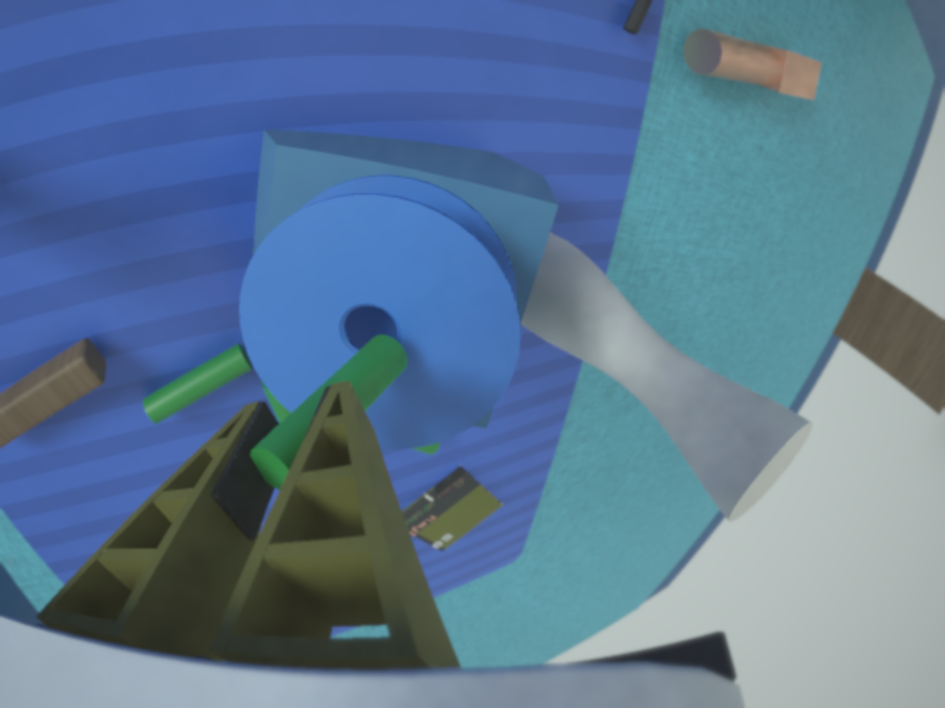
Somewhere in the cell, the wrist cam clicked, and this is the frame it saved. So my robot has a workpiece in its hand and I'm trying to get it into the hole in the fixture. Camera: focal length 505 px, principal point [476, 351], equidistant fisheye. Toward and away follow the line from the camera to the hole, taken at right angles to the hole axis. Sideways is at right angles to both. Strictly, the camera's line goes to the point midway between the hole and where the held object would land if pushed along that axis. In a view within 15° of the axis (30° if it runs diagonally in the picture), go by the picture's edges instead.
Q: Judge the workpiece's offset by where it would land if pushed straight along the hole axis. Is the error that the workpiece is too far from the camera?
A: Yes
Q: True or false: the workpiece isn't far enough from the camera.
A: False
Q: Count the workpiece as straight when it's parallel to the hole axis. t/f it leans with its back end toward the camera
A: false
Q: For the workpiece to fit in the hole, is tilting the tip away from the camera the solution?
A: Yes
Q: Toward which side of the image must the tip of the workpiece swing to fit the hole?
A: Left
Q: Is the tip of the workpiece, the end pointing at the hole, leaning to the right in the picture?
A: Yes
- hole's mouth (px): [369, 332]
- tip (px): [387, 354]
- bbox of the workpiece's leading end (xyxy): [369, 334, 407, 373]
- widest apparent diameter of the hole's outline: 55 px
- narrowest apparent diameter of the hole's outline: 47 px
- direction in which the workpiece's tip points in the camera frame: [0.38, -0.49, 0.79]
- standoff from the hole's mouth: 3.5 mm
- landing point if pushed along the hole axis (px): [390, 347]
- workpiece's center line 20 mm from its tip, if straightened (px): [372, 400]
